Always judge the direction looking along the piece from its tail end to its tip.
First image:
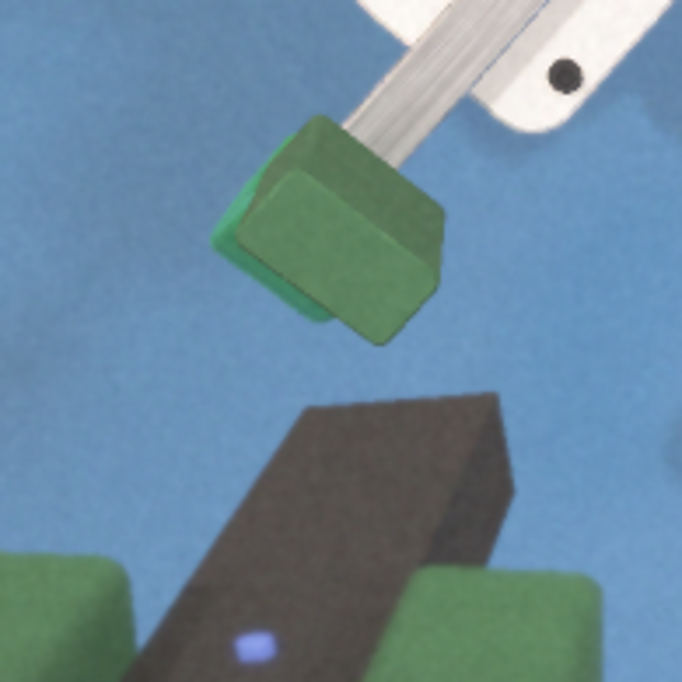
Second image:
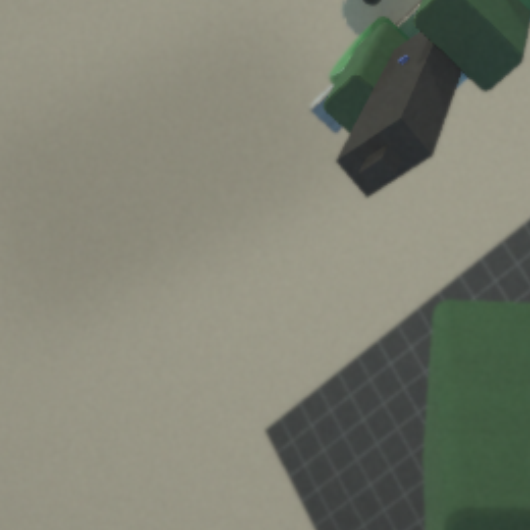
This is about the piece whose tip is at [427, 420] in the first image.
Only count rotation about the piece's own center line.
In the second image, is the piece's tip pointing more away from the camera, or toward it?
Toward
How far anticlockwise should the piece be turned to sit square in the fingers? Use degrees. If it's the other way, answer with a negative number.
-8
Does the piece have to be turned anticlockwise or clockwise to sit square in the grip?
Clockwise
